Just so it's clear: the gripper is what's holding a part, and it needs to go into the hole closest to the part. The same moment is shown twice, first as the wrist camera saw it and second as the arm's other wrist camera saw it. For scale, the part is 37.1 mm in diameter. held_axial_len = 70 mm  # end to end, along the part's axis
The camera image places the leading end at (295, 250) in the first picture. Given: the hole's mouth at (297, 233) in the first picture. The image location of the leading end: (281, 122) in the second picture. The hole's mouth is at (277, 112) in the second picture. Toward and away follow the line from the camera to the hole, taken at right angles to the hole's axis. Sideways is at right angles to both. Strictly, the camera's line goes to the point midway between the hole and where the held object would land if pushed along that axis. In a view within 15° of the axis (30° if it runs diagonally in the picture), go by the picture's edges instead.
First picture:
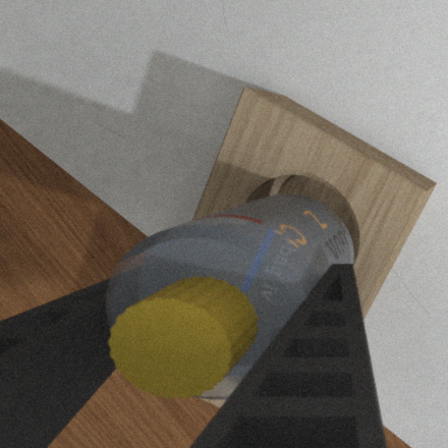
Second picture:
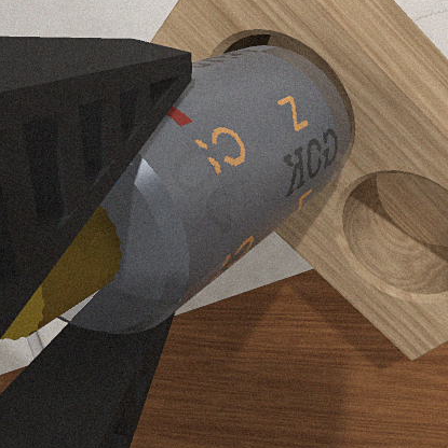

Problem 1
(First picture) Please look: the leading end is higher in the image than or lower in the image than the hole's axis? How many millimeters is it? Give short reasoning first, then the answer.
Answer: Leading end at (295, 250), hole at (297, 233)
Gap along the axis ≈ 5.8 mm
Pushed straight in, it lands at (303, 246)
Its miss has a component of 14.2 px toward the bottom of the picture
Scale that way ≈ 3.1 px/mm
Offset = 14.2 / 3.1 = 4.6 mm
Answer: Lower, 4.6 mm
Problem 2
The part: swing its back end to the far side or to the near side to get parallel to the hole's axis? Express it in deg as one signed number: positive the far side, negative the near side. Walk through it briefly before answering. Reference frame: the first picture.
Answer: Leading end at (295, 250)
50 mm back along its center line: (225, 307)
If it were straight, that would be at (191, 309)
The difference has a component of 27.0 px to the near side
At about 4.35 px/mm, that's 27.0 / 4.35 = 6.2 mm
Its back end leans asin(6.2 / 50) = 7° that way, so its leading end points to the far side
Answer: 7
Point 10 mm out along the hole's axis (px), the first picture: (283, 240)
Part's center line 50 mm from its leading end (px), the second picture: (108, 211)
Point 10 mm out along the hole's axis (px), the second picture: (253, 128)
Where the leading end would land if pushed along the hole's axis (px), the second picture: (294, 113)
